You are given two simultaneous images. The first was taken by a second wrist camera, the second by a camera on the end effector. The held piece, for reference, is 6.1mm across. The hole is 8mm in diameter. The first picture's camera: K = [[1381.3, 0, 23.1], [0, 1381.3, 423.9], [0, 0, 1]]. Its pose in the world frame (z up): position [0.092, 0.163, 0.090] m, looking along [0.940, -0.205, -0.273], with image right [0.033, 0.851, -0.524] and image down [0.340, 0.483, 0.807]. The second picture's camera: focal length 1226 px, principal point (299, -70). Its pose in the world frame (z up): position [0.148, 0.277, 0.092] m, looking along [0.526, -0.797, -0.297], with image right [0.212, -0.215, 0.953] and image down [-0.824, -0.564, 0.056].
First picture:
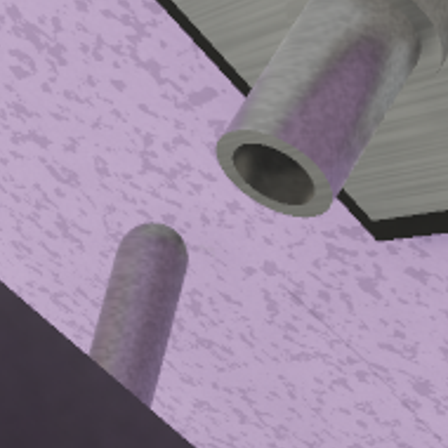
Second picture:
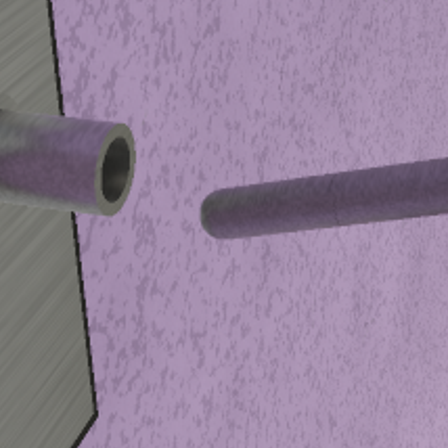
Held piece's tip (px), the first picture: (160, 226)
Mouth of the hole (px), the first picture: (273, 174)
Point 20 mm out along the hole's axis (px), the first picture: (158, 357)
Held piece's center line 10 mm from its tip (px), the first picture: (131, 337)
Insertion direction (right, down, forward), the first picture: [0.52, -0.81, 0.27]
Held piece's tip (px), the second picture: (203, 216)
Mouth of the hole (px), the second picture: (115, 169)
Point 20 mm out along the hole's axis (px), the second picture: (272, 189)
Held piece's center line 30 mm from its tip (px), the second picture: (432, 187)
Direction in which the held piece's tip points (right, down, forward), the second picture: [-0.88, 0.21, 0.43]
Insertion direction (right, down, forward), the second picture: [-0.95, -0.06, 0.30]
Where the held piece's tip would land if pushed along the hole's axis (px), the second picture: (124, 206)
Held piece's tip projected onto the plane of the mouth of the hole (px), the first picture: (221, 132)
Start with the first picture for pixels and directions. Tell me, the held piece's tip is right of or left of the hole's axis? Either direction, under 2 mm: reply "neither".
Left
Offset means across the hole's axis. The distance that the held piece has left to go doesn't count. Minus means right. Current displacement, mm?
5.7 mm
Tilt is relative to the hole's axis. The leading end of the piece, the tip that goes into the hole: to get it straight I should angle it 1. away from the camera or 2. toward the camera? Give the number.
1
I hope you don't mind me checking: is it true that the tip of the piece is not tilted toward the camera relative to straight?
No
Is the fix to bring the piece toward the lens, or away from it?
Away from the lens, 1.5 mm.
